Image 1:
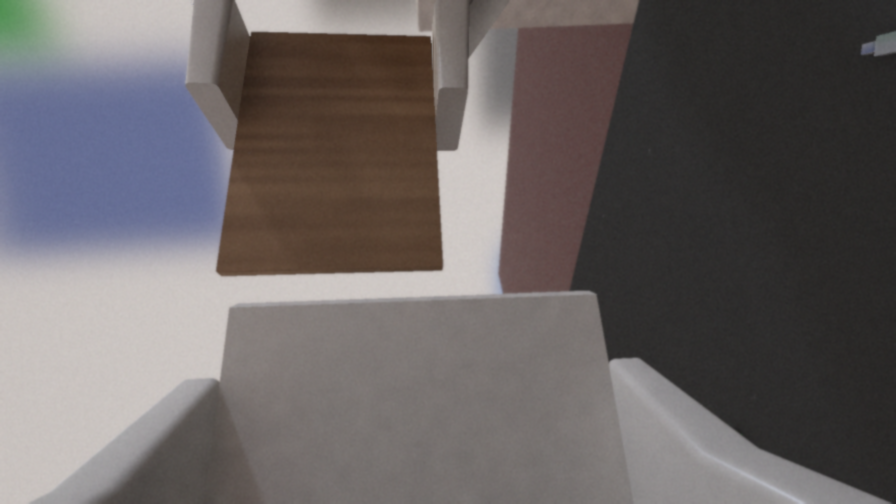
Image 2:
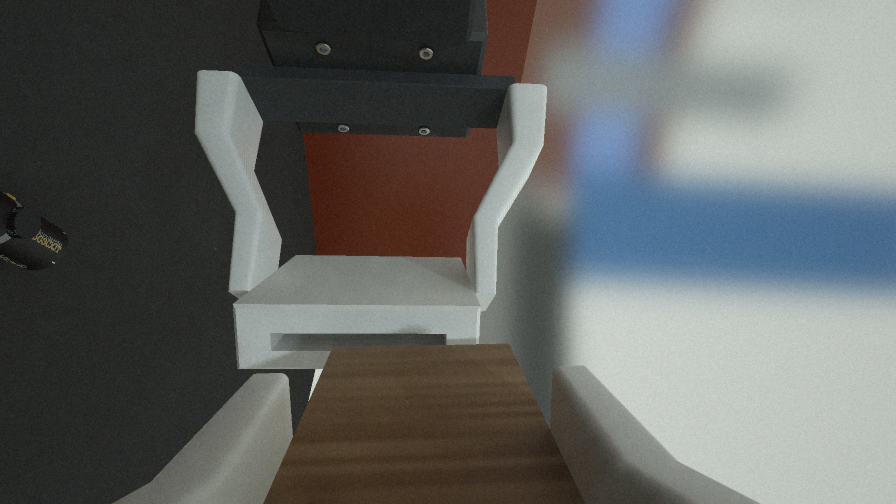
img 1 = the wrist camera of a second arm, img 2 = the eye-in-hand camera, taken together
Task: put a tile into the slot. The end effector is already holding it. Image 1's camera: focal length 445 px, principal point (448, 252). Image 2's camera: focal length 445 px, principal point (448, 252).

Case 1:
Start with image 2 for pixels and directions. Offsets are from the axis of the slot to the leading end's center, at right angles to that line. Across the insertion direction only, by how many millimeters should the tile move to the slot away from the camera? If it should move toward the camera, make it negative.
+4 mm
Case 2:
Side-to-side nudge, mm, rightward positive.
-16 mm
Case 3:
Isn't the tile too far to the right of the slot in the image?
Yes
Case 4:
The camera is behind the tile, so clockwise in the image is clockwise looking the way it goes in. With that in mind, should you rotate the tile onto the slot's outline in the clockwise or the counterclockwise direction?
Rotate it in the clockwise direction.
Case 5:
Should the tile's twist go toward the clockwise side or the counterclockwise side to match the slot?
clockwise
